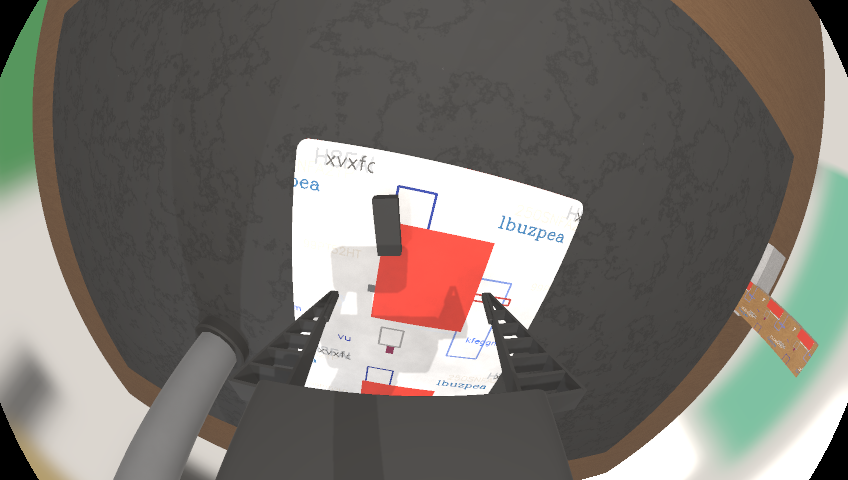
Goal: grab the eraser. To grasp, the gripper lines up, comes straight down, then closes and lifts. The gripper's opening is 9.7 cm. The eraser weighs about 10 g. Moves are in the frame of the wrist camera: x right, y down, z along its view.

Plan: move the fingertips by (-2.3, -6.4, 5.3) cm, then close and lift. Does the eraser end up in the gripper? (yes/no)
yes

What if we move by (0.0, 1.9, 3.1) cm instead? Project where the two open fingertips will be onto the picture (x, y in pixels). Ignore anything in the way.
(351, 309) and (472, 310)

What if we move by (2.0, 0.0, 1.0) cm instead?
(369, 291) and (505, 291)

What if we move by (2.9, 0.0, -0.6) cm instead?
(378, 296) and (524, 295)

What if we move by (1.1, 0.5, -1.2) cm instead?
(349, 304) and (501, 305)
